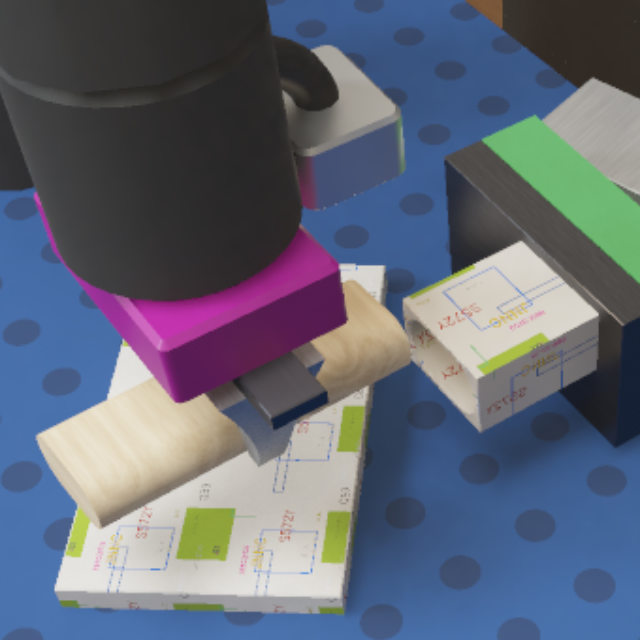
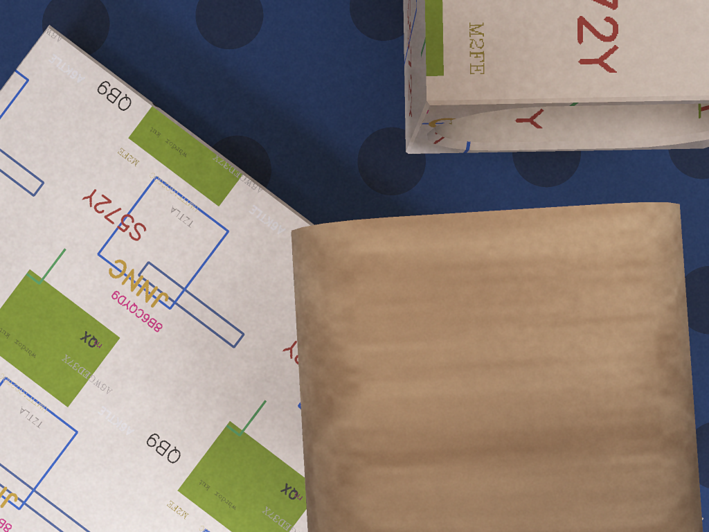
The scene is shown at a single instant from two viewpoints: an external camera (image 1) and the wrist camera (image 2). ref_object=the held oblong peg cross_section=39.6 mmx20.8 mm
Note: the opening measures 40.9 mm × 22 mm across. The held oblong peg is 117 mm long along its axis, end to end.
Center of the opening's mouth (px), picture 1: (440, 366)
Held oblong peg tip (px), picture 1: (378, 321)
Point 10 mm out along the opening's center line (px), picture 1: (416, 378)
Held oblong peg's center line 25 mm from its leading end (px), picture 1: (317, 353)
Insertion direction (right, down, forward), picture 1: [0.80, -0.48, 0.36]
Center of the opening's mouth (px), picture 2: (590, 130)
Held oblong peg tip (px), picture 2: (477, 222)
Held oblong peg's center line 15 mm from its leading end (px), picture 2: (486, 363)
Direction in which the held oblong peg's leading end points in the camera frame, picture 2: [-0.06, -1.00, 0.02]
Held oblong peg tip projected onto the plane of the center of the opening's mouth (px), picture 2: (475, 101)
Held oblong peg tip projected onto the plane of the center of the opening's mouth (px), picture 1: (409, 306)
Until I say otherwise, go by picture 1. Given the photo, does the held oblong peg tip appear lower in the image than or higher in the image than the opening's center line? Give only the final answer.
Higher
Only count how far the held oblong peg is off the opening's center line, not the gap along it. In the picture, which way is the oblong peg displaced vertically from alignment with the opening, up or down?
Up
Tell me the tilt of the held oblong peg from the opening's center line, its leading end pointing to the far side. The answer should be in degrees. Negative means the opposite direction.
3
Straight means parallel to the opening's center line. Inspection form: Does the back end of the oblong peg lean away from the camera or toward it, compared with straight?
The back end leans 3° toward the camera.
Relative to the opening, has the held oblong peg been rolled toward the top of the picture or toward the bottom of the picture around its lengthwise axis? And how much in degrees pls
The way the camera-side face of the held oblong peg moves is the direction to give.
1° up
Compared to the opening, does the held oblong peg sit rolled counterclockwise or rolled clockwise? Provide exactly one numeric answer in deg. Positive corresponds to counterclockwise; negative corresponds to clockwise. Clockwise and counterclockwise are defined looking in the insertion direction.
1
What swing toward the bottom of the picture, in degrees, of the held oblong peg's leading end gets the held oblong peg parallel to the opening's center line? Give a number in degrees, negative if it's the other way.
1
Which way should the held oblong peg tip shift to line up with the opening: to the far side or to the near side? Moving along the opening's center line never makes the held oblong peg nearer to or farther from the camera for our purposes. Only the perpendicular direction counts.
Near side
